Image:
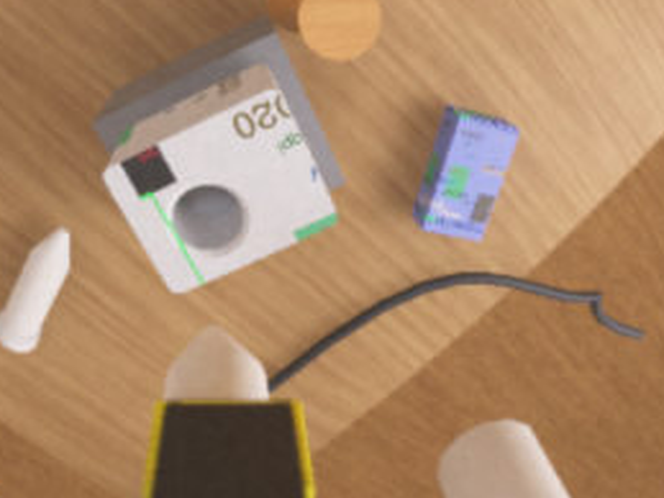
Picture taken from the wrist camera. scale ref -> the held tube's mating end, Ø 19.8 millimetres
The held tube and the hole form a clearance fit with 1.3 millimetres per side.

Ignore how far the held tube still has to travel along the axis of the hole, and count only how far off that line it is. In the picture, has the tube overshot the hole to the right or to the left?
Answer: It has overshot to the right.
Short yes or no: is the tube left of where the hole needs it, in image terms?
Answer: No
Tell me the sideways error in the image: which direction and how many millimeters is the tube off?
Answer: Right, 2.1 mm
